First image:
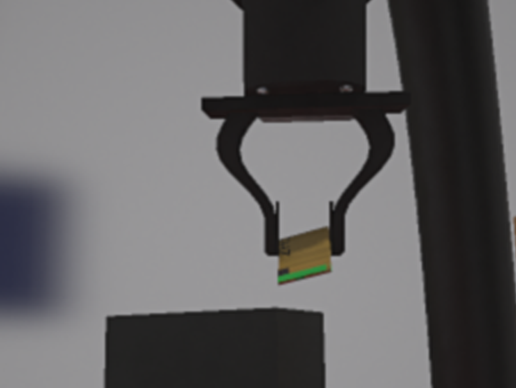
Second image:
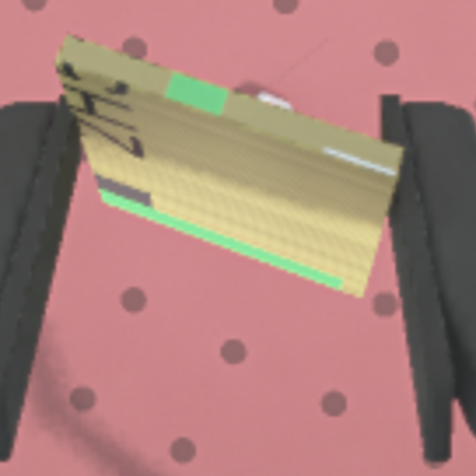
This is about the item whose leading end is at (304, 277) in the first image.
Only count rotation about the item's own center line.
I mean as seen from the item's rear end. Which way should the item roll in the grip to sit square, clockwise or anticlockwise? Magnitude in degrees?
anticlockwise, 18°
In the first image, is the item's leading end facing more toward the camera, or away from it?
toward
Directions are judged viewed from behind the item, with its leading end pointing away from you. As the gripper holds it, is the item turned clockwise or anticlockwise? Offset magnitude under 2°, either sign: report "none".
clockwise
